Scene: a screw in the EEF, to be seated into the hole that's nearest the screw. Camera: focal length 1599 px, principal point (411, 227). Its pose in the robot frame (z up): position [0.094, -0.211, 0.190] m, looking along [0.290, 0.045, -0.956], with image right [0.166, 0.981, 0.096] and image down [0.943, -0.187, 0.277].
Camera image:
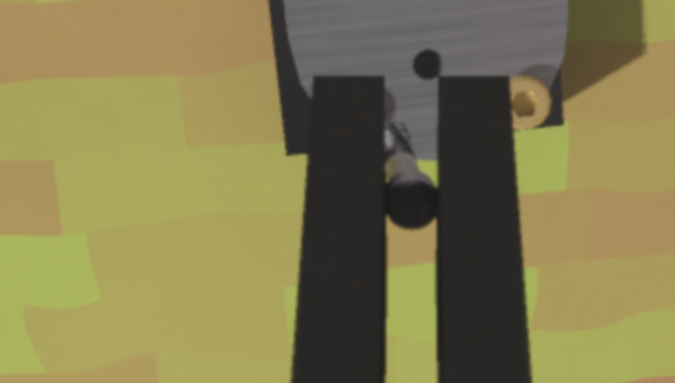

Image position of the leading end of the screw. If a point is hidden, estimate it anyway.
(391, 132)
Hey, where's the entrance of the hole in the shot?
(427, 64)
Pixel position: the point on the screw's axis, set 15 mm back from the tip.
(408, 191)
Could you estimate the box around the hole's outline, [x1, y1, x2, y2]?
[412, 49, 443, 80]
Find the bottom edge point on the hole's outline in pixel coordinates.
(427, 80)
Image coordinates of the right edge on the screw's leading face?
(407, 132)
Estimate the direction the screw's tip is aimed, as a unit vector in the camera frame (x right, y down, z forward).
[-0.11, -0.39, 0.91]
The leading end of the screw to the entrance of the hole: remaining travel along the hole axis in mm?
Can't tell exactly when looking along the axis: about 5 to 22 mm. A look from the side would settle it.
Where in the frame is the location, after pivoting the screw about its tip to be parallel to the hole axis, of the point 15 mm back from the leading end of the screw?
(406, 171)
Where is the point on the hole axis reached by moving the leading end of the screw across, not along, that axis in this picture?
(446, 96)
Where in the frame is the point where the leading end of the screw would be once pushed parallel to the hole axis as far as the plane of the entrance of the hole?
(378, 97)
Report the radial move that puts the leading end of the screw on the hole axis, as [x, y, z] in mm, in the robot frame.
[-2.5, 5.7, 0.0]
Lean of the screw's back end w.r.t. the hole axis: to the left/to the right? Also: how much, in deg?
right, 0.7°
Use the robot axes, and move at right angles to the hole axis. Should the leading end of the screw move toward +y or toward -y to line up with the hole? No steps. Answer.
+y
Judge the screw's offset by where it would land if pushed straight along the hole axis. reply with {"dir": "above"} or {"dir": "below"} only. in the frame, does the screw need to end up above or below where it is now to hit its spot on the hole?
{"dir": "above"}
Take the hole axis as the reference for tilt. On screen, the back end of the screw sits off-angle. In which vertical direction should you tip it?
Up
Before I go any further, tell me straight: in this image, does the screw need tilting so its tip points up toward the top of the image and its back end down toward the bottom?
No
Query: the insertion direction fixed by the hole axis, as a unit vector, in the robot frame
[0.00, 0.00, -1.00]
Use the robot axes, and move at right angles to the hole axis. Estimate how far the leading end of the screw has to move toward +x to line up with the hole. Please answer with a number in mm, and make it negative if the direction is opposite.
-2.5
